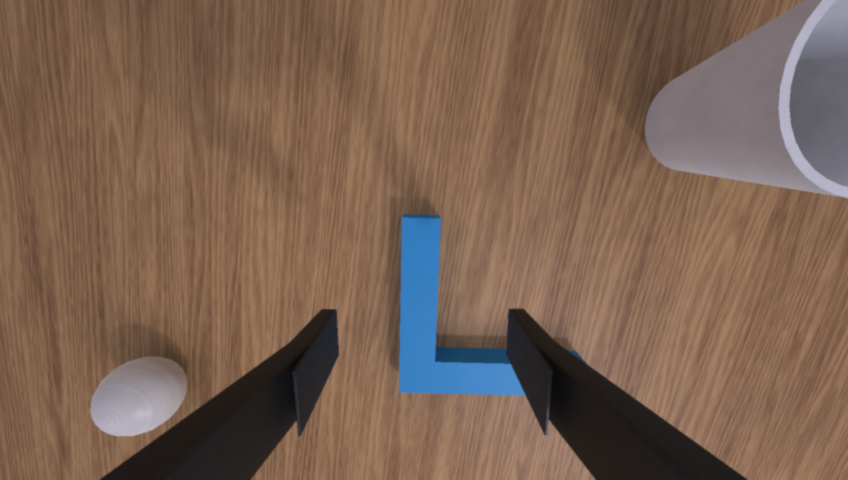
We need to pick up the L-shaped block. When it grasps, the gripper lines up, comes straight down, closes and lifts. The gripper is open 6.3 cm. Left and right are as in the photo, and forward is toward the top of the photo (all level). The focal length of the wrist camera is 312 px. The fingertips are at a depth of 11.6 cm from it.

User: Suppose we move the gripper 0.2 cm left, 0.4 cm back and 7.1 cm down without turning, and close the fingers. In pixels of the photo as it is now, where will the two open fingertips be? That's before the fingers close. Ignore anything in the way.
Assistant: (366, 280) and (471, 280)

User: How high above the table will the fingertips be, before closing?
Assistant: 1.4 cm

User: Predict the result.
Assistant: It's held firmly, and lifts cleanly.

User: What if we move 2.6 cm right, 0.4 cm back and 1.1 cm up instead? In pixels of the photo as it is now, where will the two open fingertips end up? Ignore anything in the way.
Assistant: (405, 358) and (590, 358)

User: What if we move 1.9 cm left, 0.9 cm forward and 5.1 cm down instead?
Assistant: (327, 269) and (447, 269)

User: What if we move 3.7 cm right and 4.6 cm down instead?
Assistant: (433, 288) and (555, 288)
